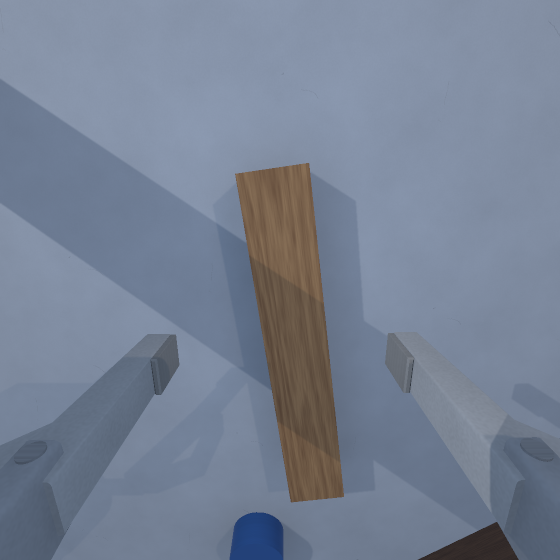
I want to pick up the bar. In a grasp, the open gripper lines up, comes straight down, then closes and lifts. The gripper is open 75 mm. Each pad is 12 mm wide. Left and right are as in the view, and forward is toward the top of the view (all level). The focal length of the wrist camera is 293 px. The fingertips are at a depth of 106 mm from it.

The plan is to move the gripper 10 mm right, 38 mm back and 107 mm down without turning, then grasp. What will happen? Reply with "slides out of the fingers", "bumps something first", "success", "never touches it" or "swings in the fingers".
success

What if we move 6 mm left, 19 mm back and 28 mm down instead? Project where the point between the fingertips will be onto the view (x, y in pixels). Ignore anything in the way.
[269, 355]

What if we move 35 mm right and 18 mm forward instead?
[384, 301]
